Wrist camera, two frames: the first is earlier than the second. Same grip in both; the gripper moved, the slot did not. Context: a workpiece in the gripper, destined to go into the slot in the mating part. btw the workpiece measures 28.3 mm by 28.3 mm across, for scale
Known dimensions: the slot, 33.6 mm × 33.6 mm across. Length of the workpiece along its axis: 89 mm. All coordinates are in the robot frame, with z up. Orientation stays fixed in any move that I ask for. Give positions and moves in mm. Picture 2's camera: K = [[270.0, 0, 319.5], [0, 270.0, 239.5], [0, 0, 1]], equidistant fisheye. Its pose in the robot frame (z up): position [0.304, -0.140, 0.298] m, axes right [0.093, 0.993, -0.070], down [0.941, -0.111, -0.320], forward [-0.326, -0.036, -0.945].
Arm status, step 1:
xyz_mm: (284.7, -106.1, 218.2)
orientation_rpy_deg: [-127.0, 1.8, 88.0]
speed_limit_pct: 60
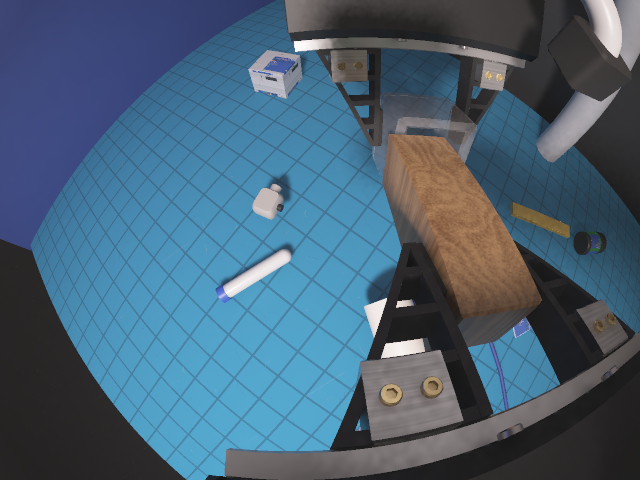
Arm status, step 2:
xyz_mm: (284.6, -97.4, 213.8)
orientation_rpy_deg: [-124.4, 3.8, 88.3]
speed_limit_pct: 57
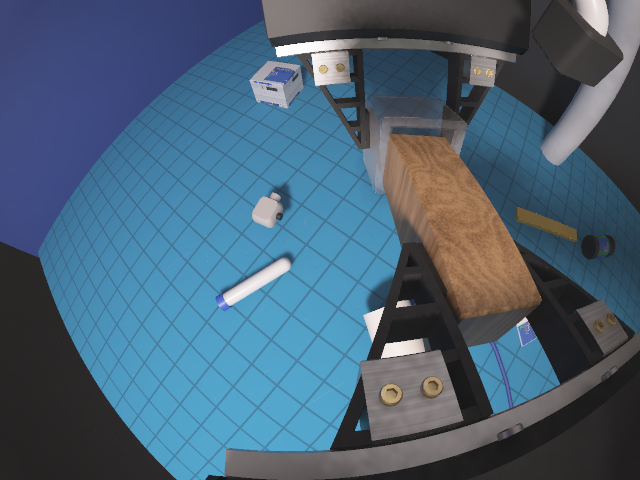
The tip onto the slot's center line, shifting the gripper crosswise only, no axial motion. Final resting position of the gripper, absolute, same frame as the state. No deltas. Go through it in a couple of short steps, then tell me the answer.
Now at (284.6, -97.4, 213.8)
Move by (0.6, 5.5, -1.4)
x: 284.6 + 0.6 = 285.2
y: -97.4 + 5.5 = -91.9
z: 213.8 - 1.4 = 212.4
=> (285.2, -91.9, 212.4)
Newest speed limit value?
57%
